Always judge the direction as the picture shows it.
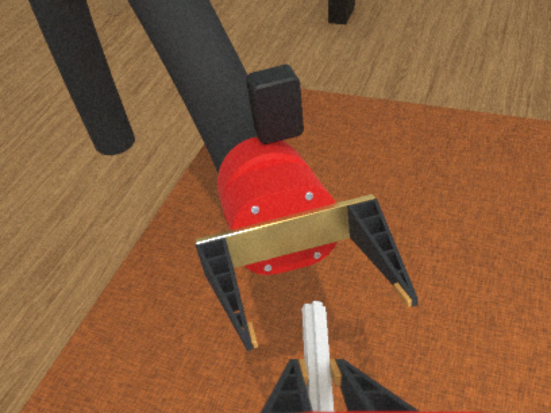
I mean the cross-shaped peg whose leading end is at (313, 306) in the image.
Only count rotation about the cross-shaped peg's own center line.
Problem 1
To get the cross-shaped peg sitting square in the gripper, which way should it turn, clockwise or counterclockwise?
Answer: Counterclockwise
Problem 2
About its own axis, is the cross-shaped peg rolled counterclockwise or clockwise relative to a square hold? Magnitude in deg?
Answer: Clockwise, 17°
